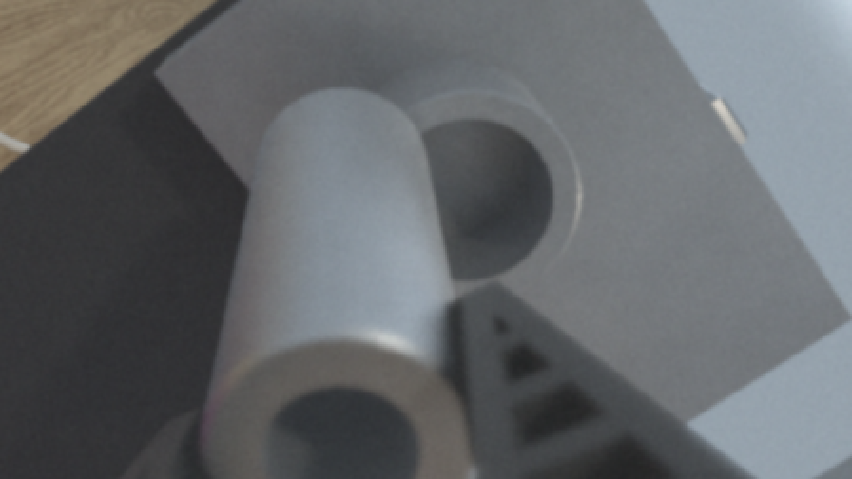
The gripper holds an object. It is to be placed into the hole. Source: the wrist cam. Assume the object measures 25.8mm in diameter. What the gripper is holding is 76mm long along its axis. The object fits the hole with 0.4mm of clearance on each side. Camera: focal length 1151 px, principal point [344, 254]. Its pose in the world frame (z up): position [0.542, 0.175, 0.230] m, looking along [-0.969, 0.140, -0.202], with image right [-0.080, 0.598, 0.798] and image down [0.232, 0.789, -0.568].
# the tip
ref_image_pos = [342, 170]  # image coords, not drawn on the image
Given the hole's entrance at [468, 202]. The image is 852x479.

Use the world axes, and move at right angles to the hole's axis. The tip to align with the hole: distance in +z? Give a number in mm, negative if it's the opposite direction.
+12.2

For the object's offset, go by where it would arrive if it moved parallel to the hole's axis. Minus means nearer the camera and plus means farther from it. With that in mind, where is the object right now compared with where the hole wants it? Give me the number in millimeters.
-9.3 mm

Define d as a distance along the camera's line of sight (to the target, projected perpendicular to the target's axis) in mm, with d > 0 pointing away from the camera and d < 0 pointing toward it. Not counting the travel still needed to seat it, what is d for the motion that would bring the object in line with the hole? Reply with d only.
9.3

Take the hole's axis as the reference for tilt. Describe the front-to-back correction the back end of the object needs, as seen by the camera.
Leaning toward the camera

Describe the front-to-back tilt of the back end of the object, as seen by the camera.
Leaning away from the camera

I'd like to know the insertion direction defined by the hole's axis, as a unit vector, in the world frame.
[-0.99, -0.13, 0.00]

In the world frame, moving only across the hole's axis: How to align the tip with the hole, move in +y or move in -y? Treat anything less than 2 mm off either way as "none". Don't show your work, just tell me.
+y

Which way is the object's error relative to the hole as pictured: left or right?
Left

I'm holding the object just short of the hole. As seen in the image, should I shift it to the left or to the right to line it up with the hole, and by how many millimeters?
To the right, 18.1 mm

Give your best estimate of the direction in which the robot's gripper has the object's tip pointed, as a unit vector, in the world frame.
[-0.98, -0.20, 0.05]

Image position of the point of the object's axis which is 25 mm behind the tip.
[341, 235]

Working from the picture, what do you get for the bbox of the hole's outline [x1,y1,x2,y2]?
[383, 118, 553, 281]

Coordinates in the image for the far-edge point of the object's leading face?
[358, 246]

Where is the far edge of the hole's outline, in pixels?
[481, 280]

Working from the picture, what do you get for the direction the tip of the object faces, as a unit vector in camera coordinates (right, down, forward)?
[0.00, -0.41, 0.91]

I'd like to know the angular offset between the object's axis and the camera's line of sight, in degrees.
20 degrees

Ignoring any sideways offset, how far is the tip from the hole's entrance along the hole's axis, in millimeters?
2.1 mm

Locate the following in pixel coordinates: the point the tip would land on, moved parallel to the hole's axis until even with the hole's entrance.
[342, 166]

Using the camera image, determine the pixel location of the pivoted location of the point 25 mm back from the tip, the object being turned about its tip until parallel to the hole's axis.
[342, 221]

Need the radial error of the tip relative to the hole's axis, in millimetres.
20.4 mm
